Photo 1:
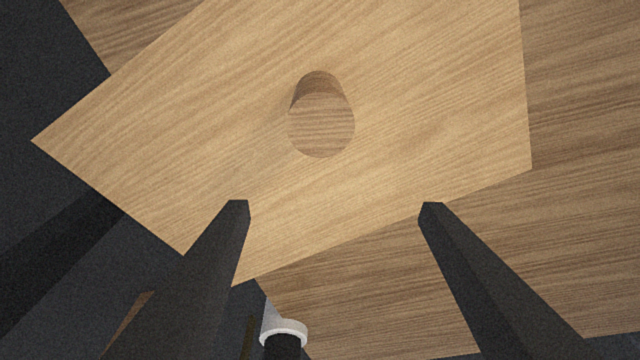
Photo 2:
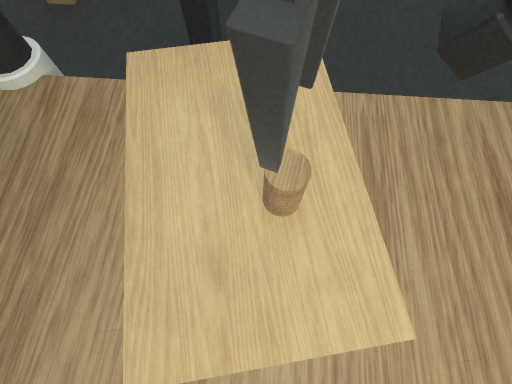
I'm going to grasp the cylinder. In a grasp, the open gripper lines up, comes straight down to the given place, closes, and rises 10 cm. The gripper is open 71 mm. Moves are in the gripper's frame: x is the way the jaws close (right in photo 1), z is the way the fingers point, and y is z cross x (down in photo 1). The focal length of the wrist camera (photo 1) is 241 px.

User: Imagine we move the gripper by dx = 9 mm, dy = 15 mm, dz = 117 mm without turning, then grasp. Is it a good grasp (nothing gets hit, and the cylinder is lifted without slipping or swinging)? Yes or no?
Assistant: No

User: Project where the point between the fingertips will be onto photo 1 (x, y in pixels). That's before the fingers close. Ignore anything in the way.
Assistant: (335, 135)

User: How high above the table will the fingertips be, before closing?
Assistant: 42 mm

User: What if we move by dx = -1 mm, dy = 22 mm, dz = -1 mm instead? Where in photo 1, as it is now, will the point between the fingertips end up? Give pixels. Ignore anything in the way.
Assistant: (330, 247)

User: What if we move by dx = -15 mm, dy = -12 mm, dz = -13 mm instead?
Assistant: (296, 206)
